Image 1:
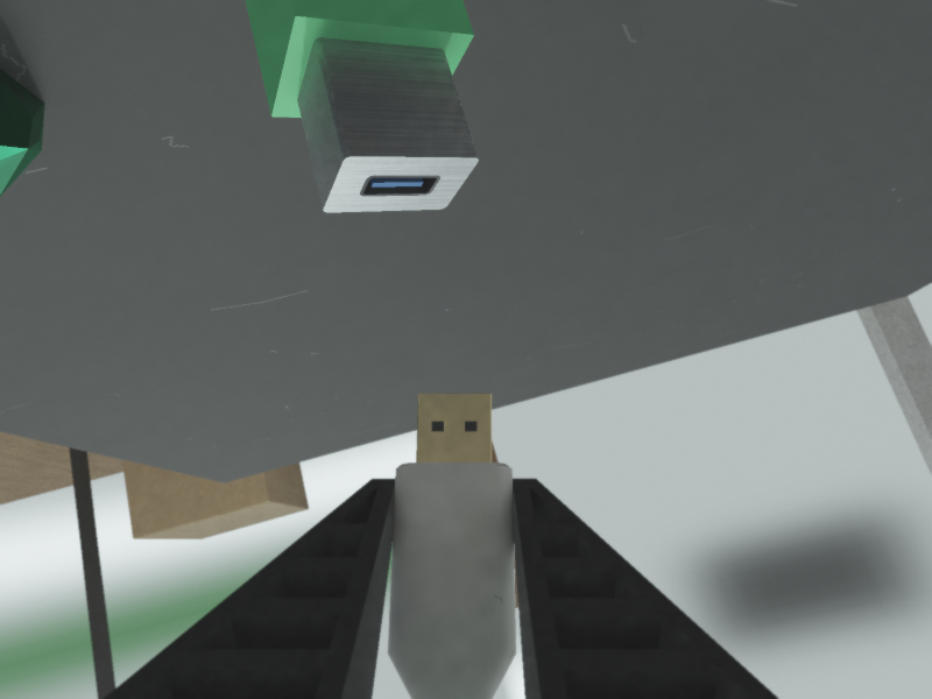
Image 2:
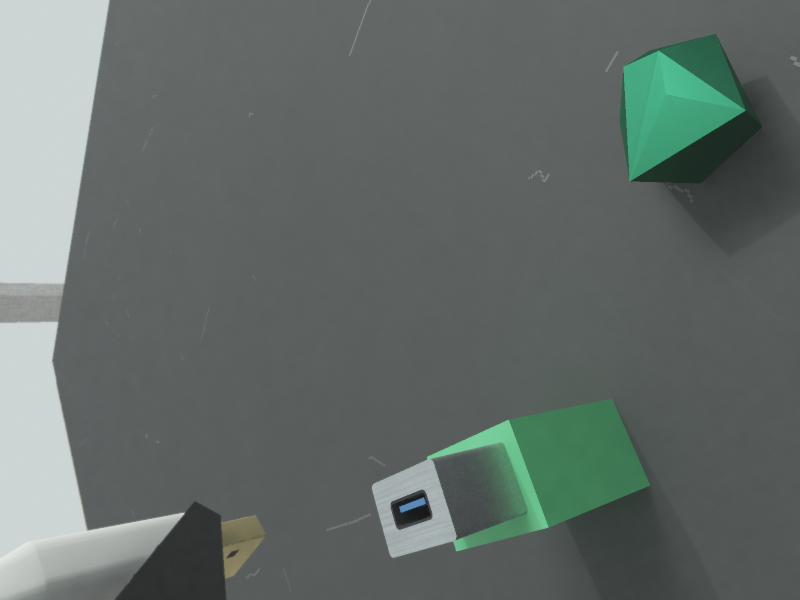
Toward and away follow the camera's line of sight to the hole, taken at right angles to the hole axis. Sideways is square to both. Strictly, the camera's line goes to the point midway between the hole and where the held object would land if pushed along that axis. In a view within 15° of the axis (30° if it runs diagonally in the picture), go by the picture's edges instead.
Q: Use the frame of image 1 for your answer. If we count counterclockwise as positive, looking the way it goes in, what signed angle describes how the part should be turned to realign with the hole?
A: -24°
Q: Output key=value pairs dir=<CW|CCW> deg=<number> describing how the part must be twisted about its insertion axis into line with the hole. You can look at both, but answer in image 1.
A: dir=CW deg=24
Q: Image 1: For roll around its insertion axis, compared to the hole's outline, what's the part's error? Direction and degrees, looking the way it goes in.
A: Counterclockwise 24°
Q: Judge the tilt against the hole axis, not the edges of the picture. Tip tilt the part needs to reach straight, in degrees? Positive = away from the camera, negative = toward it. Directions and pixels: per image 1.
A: -8°
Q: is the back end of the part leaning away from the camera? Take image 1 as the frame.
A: no
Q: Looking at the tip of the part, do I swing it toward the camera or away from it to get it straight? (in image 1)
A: Toward
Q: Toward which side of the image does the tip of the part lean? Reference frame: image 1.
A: Right
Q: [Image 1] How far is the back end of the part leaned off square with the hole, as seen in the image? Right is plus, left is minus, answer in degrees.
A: -15°
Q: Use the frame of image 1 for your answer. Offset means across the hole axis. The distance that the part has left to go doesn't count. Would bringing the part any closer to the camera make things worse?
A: No
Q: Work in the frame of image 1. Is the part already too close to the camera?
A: No
